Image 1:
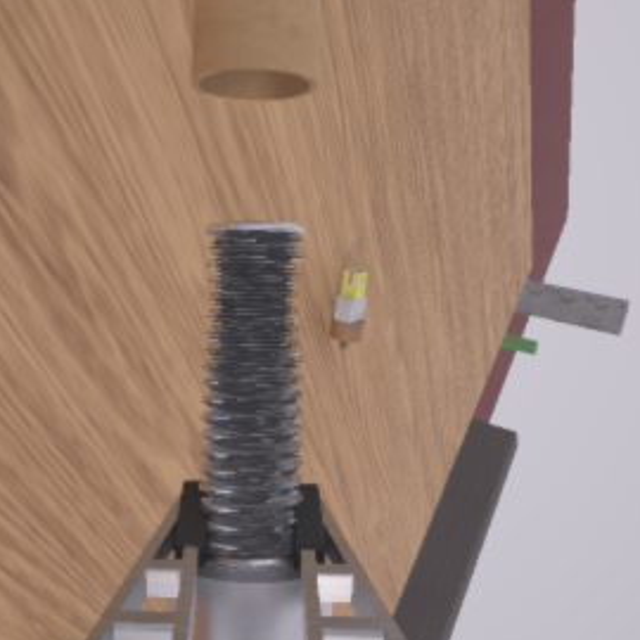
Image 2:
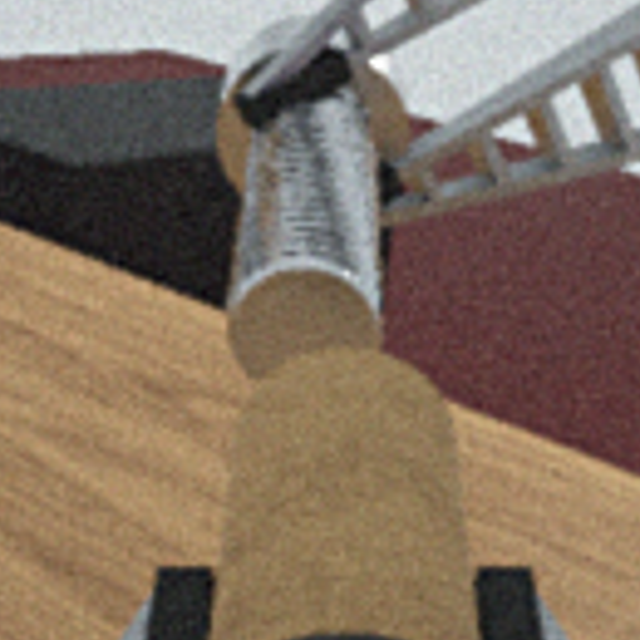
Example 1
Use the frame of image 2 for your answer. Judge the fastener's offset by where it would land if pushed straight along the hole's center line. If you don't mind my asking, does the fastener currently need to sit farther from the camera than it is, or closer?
closer
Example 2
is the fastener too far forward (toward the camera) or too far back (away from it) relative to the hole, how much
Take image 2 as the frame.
too far back, 2 mm
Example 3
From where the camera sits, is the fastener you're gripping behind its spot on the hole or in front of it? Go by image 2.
Behind
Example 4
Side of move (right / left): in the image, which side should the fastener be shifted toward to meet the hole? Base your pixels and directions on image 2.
Right
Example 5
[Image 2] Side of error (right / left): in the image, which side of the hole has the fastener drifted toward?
Left
